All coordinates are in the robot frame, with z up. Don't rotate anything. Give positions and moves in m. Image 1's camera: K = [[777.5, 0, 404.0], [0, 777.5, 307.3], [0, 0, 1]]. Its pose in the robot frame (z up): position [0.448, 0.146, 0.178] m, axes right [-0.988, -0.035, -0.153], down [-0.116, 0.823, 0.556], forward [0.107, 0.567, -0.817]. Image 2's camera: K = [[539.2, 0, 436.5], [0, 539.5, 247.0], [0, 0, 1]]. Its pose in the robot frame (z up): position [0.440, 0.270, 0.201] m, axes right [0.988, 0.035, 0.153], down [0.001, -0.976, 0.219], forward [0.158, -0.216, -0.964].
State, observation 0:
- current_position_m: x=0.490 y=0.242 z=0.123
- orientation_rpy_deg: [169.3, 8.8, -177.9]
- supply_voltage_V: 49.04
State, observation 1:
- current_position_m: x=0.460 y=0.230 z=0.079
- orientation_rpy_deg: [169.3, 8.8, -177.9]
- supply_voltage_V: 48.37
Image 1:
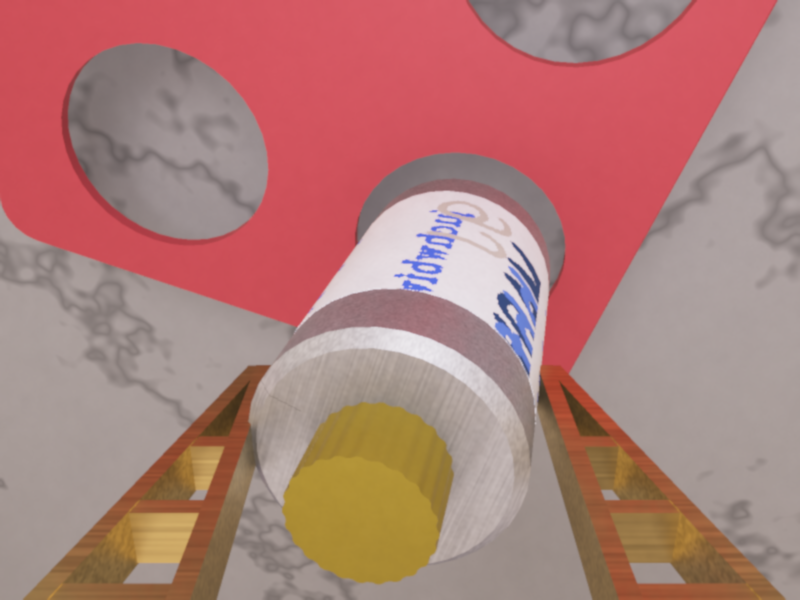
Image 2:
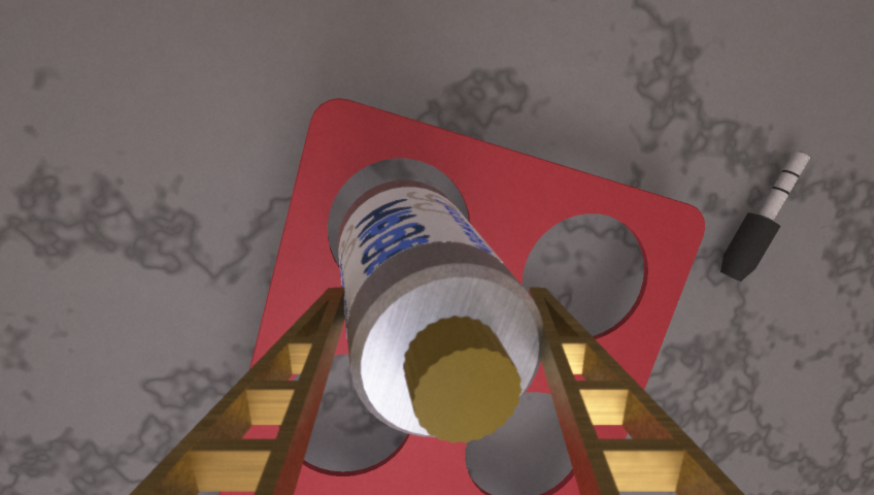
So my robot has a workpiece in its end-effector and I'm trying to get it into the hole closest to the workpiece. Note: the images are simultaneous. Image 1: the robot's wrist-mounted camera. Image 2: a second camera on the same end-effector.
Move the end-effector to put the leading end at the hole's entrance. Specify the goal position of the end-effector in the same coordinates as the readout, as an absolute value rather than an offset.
x=0.460 y=0.231 z=0.070
